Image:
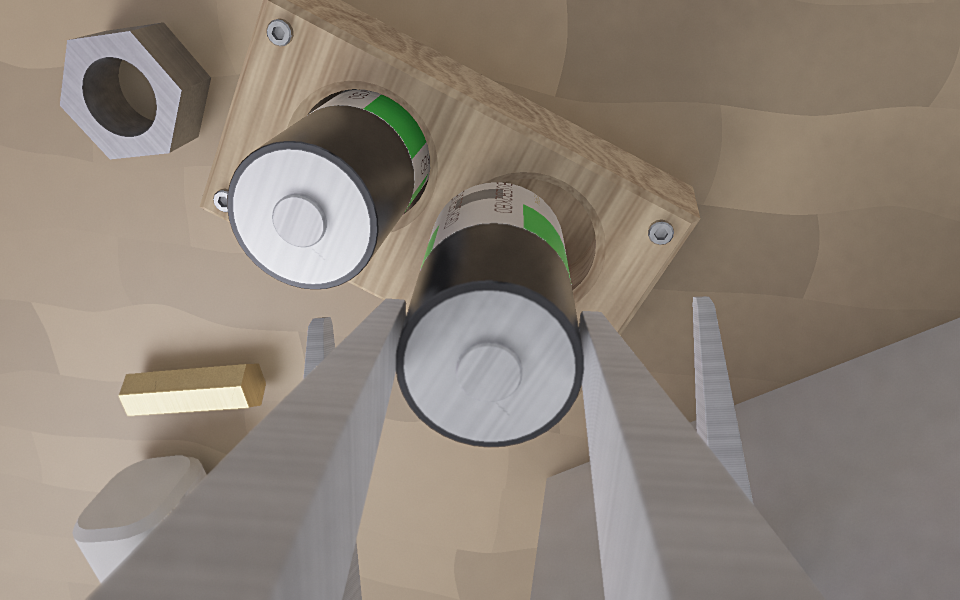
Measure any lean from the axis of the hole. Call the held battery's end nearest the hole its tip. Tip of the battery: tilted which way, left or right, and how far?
6° to the left

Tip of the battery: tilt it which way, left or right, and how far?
6° to the right

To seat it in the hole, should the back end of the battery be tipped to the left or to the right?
left

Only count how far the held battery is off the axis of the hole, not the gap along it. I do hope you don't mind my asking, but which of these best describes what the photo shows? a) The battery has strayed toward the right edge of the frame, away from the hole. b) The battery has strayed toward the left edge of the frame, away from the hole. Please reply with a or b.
b

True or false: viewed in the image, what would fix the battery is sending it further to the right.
True

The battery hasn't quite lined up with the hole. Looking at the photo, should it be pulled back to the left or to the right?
It should be pulled back to the right.

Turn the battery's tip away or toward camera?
toward

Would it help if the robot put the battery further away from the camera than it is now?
Yes
